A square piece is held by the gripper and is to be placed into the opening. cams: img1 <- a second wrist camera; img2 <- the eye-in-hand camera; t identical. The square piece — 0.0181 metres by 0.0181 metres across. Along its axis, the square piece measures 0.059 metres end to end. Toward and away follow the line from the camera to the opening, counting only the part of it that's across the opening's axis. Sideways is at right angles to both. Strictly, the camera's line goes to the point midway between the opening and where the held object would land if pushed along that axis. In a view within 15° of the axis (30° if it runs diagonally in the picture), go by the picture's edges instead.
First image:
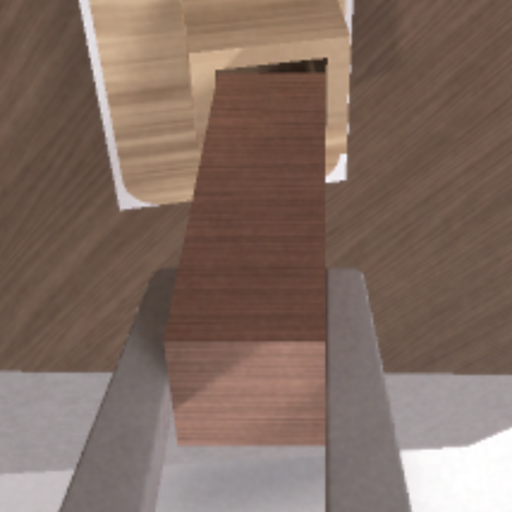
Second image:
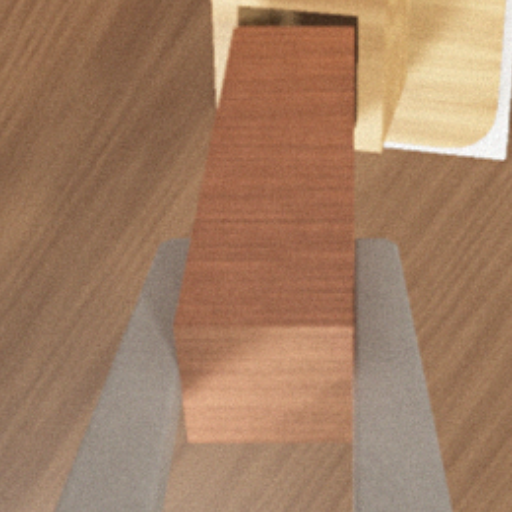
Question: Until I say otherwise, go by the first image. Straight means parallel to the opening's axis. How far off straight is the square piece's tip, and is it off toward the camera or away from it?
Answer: 9.9°, away from the camera
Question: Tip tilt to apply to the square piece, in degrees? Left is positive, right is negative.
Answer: +9.8°
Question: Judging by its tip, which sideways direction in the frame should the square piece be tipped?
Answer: Left
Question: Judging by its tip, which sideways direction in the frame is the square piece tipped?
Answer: Right
